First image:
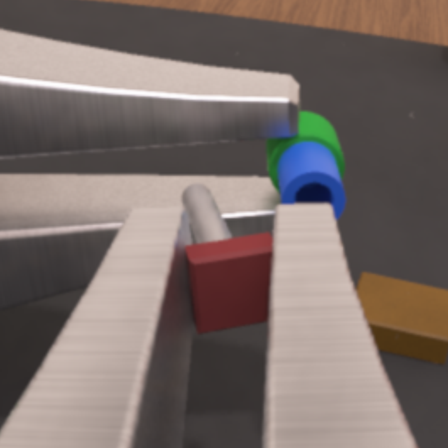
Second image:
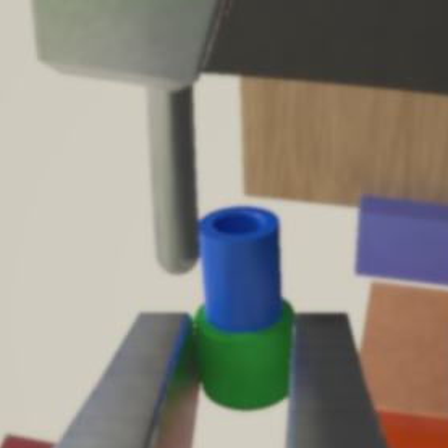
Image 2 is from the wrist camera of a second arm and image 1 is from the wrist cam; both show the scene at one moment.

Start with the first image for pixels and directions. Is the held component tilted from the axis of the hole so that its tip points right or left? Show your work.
Tip at (194, 192)
20 mm back along its center line: (220, 254)
If it were straight, that would be at (188, 257)
The difference has a component of 31.6 px right
At about 7.81 px/mm, that's 31.6 / 7.81 = 4.0 mm
Its rear end leans asin(4.0 / 20) = 12° that way, so its tip points left
Final answer: Left
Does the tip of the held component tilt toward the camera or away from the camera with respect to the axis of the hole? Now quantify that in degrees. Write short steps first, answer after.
If it were straight, the held component would be seen about 25° from end-on
It's seen about 25° from end-on
Its rear end leans 25 - 25 = 0°
Final answer: 0 degrees
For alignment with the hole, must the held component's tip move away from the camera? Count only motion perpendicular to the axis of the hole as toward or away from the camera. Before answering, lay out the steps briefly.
The first image: tip at (194, 192), hole at (313, 201)
The second image: tip at (178, 274), hole at (238, 222)
Let g be the gap along the axis, d the offset away from the first image's camera, and s the offset to the right in the first image
s ≈ -17.9 mm
In the first image it looks -4.9 mm out along the axis: 0.43 g + 0.89 d + 0.14 s = -4.9
In the second image it looks -4.7 mm out along the axis: 0.9 g - 0.05 d + 0.43 s = -4.7
Solving: g = 3.1 mm, d = -4.2 mm
Final answer: Yes
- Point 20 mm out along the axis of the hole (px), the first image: (327, 264)
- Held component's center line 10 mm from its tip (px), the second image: (173, 174)
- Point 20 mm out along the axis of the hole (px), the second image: (230, 59)
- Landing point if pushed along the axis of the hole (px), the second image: (181, 300)
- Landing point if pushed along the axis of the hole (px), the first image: (195, 184)
